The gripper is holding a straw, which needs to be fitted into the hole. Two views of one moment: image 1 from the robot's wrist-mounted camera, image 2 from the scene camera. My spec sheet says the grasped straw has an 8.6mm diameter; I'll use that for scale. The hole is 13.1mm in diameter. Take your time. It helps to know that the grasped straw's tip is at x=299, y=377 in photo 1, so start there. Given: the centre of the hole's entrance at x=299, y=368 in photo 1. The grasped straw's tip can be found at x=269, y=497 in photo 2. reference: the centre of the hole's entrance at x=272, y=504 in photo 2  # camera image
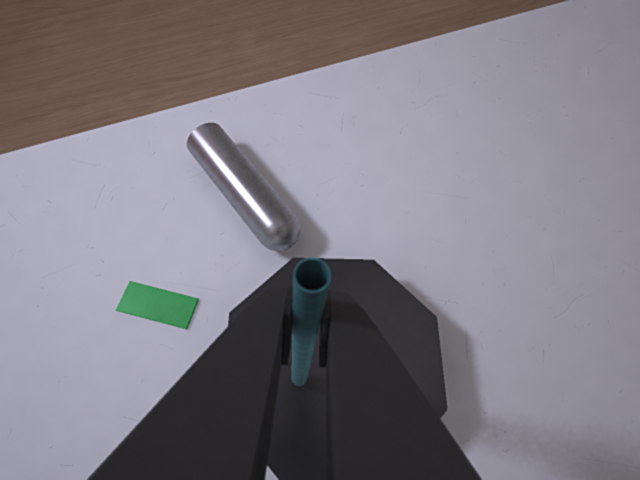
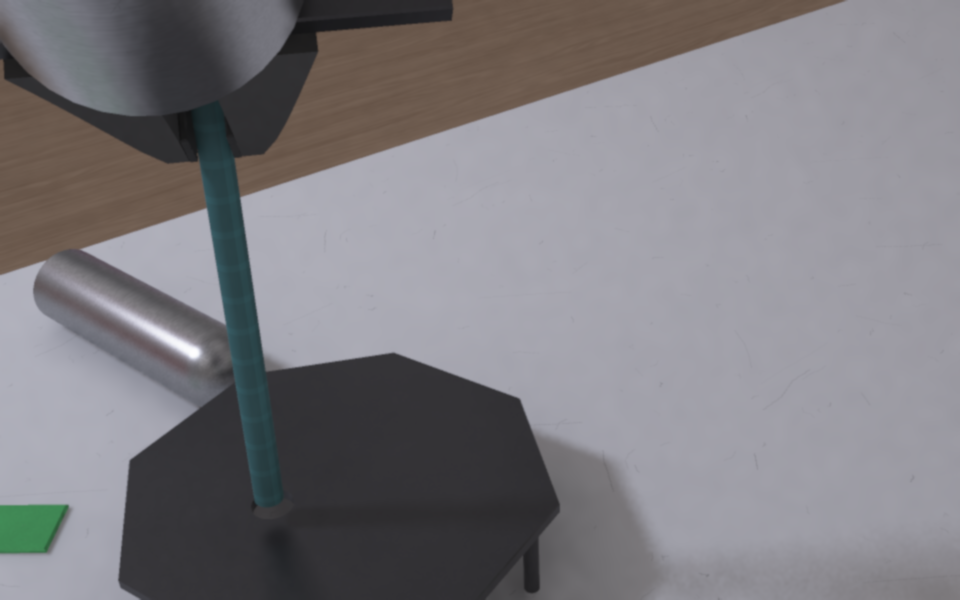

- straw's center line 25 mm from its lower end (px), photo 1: x=300, y=370
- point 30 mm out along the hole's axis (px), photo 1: x=299, y=359
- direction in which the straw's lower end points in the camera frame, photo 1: [-0.06, 0.45, 0.89]
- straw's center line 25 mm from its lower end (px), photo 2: x=258, y=429
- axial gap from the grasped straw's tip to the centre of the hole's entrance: 8.0 mm
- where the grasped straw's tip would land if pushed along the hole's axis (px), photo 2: x=273, y=517
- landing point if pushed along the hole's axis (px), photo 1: x=299, y=379
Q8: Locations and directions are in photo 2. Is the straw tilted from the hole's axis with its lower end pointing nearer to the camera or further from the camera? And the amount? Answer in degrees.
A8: 1.2° nearer
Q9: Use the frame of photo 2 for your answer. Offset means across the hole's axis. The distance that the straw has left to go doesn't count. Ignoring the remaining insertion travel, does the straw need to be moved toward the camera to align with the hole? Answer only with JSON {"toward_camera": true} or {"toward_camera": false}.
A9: {"toward_camera": false}
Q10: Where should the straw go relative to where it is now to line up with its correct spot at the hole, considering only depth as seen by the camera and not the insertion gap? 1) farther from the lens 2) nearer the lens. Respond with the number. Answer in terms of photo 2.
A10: 1
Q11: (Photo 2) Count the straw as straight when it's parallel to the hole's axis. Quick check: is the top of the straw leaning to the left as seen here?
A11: No.
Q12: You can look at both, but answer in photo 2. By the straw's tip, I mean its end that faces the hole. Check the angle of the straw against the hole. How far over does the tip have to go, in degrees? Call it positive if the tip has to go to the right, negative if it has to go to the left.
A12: +1.6°
